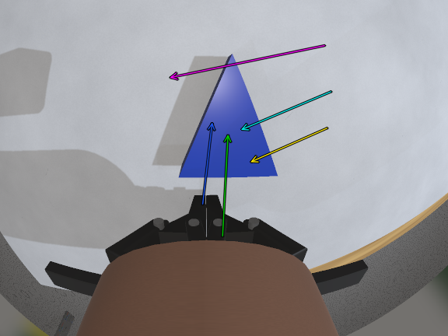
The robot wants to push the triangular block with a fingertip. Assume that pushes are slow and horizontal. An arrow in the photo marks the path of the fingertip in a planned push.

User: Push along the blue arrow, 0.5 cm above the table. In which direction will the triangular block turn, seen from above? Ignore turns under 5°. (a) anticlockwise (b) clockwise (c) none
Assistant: b
